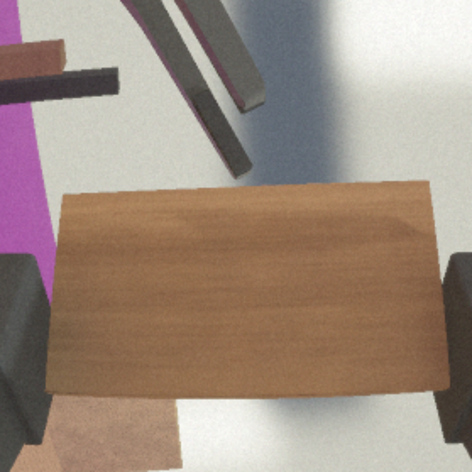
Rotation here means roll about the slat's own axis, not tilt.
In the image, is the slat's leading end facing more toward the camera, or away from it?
Away

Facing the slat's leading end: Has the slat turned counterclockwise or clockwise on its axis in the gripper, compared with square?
Clockwise

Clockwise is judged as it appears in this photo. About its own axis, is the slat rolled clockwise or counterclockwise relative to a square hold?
Counterclockwise
